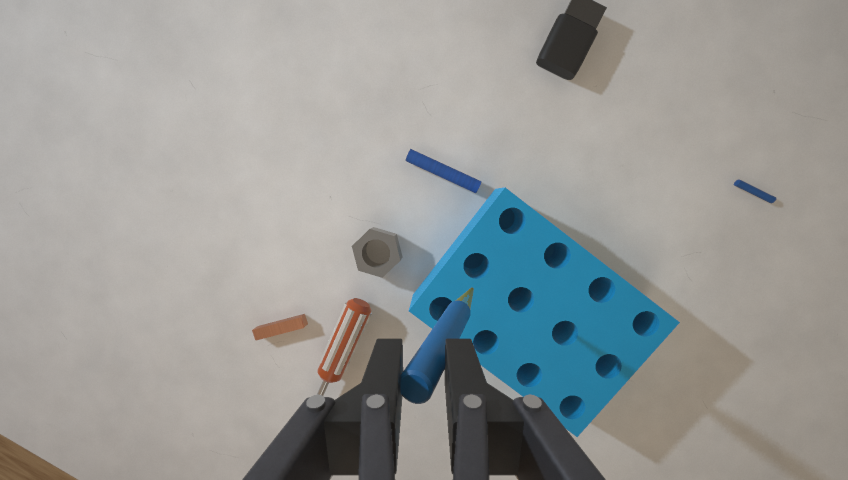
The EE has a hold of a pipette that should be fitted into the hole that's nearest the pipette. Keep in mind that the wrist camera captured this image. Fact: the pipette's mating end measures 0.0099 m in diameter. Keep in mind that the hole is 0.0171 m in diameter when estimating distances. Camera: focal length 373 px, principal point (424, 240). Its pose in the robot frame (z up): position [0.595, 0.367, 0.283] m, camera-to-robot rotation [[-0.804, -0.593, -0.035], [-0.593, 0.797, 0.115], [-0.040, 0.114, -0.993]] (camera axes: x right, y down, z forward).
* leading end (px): (472, 289)
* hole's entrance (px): (476, 265)
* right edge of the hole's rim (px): (489, 266)
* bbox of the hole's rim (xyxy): [463, 252, 489, 278]
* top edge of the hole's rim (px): (476, 252)
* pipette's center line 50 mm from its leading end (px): (452, 323)
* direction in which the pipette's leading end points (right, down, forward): [0.29, -0.17, 0.94]
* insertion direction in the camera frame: [0.04, -0.11, 0.99]
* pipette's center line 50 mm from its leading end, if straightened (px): (482, 318)
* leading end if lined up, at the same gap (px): (483, 278)
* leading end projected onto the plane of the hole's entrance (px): (467, 274)

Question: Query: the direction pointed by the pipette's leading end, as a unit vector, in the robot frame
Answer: [-0.17, -0.20, -0.97]

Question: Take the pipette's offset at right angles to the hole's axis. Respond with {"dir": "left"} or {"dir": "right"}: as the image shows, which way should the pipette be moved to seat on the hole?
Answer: {"dir": "right"}

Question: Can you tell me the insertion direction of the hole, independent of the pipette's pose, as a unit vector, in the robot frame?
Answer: [0.00, 0.00, -1.00]

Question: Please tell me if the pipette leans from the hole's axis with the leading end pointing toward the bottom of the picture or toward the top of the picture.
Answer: up

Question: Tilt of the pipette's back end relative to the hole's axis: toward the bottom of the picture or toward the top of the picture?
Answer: down

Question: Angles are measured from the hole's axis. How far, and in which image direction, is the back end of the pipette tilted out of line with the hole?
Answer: 14.7° to the left

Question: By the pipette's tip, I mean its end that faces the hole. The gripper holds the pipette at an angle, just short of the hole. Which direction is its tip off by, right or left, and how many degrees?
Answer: Right, 14.7 degrees

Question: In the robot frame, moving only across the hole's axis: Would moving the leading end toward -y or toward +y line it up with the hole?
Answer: -y

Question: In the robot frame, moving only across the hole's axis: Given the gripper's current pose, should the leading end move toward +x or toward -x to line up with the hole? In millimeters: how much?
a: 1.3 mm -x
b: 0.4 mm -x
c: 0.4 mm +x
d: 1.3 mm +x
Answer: a

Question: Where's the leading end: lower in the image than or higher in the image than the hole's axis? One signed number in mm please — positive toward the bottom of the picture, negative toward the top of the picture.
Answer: 6.0

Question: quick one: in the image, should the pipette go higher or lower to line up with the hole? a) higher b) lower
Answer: a
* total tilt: 15.2°
